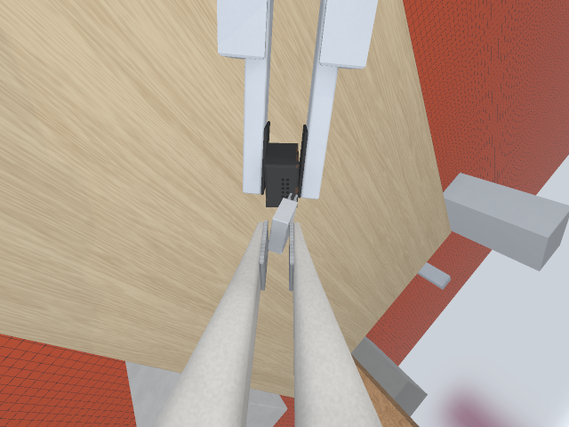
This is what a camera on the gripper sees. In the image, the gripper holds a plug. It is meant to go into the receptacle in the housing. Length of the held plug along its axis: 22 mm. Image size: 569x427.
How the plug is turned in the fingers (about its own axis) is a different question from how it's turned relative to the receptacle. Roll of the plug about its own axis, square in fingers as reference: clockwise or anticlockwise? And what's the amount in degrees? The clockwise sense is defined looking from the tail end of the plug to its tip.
clockwise, 9°
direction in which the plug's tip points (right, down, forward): [0.26, -0.55, 0.79]
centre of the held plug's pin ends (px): (291,206)
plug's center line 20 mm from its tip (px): (278,234)
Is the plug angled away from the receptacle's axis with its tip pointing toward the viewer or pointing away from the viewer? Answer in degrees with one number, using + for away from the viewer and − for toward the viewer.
0
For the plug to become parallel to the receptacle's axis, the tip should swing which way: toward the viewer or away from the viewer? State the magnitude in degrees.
0°
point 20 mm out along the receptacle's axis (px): (284,211)
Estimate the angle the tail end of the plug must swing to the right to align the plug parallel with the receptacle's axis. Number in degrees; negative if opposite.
14
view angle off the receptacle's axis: 30°
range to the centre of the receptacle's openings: 15.1 cm
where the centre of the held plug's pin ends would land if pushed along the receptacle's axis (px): (291,177)
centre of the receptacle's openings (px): (285,190)
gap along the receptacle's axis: 27.1 mm
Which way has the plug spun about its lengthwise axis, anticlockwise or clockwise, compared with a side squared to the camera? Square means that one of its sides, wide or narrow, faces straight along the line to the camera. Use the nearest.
anticlockwise
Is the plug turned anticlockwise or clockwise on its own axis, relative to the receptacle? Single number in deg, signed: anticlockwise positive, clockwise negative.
-9
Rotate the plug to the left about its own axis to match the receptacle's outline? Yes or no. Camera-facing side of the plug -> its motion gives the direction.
yes
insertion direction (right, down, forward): [0.02, -0.57, 0.82]
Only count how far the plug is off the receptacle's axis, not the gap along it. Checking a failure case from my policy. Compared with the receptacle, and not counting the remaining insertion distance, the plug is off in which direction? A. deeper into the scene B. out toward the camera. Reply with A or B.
B
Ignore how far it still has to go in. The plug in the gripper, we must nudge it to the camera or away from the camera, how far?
Away from the camera, 7.7 mm.
